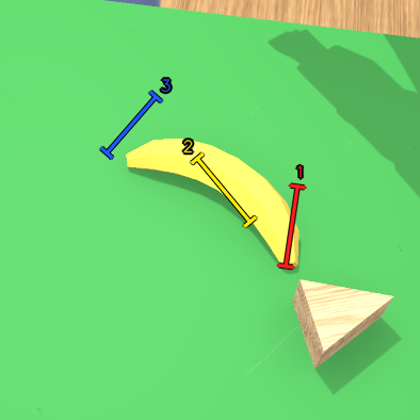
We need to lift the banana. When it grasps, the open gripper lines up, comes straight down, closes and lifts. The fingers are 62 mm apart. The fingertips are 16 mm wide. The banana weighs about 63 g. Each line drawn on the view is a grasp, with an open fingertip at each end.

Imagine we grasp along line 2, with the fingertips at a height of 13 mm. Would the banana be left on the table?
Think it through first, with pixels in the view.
Open fingertips: (197, 158) and (250, 221)
Way in: a finger hits the banana at (204, 144).
Answer: Yes
